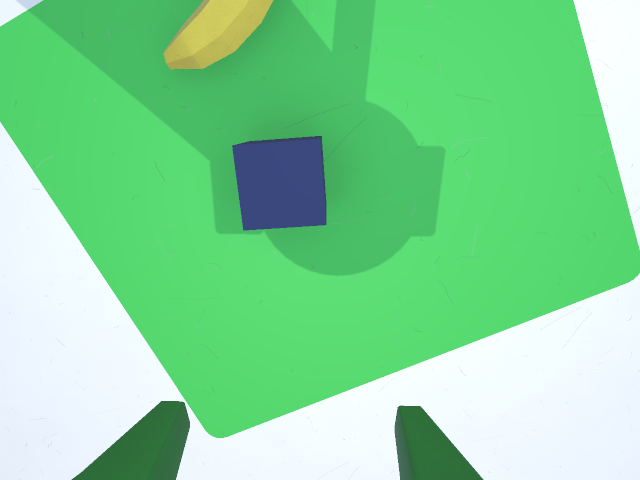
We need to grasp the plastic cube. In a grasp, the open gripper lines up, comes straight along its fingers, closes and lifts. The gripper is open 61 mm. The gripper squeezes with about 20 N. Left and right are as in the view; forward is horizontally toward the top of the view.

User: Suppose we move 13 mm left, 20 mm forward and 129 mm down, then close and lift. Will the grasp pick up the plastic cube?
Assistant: No

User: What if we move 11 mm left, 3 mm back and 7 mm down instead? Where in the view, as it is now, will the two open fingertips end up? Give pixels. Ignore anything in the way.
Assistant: (160, 403) and (354, 407)

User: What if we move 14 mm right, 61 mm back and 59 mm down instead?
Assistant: (270, 434) and (398, 437)
